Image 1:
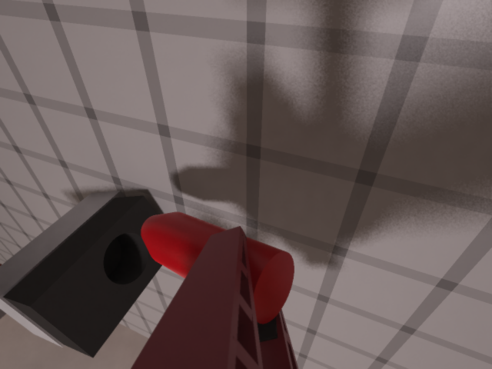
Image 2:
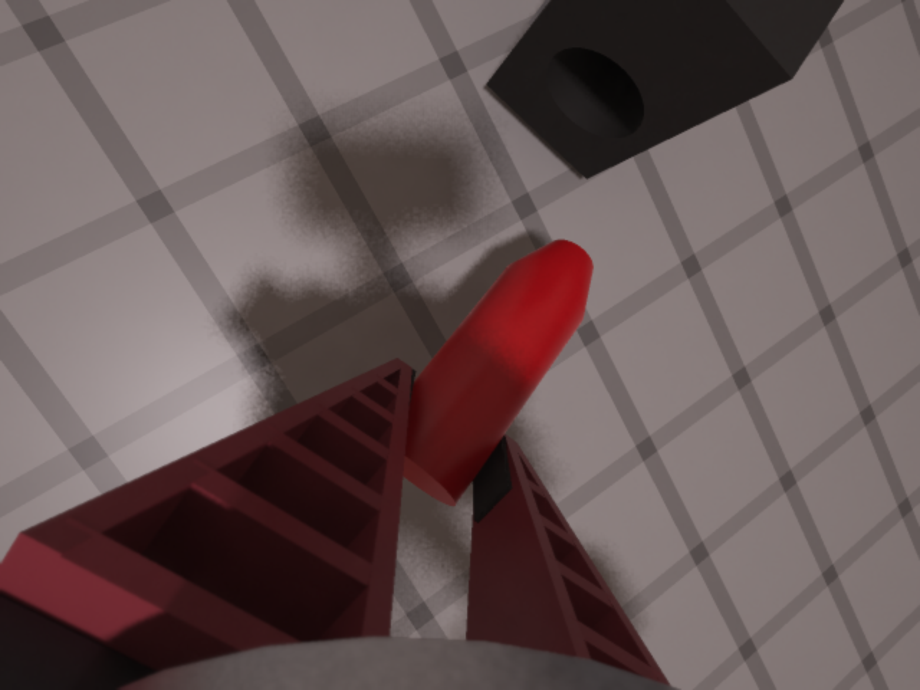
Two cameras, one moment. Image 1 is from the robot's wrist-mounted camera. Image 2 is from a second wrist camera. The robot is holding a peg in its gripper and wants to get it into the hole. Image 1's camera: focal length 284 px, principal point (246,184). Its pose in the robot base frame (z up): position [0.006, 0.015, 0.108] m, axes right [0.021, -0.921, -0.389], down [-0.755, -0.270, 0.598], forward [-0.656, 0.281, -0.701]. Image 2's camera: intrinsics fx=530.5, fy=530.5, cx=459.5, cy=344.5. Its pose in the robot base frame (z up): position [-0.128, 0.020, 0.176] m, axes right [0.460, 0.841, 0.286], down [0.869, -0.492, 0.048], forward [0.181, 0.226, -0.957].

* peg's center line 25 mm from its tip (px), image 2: (523,321)
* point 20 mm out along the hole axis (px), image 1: (149,260)
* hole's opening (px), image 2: (593,96)
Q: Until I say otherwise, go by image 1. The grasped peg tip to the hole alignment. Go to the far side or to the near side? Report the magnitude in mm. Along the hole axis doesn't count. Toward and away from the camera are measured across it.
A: 15.8 mm to the far side
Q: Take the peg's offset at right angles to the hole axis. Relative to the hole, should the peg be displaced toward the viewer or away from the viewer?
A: Away from the viewer
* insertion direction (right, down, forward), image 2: [0.57, -0.81, 0.13]
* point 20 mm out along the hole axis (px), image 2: (554,150)
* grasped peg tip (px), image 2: (569,259)
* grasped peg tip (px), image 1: (154,229)
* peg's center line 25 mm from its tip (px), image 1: (185,243)
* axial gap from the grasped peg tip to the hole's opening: 39.6 mm
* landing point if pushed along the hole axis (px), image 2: (642,154)
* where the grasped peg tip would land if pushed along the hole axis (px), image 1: (108,228)
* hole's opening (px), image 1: (127,258)
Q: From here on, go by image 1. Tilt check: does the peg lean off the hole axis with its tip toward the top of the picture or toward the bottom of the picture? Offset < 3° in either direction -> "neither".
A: up
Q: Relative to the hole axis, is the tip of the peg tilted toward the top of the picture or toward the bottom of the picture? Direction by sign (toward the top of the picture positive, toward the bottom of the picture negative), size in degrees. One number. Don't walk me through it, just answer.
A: 15
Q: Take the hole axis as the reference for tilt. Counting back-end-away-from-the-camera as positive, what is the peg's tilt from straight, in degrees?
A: -4 degrees
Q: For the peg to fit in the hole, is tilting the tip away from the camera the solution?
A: No
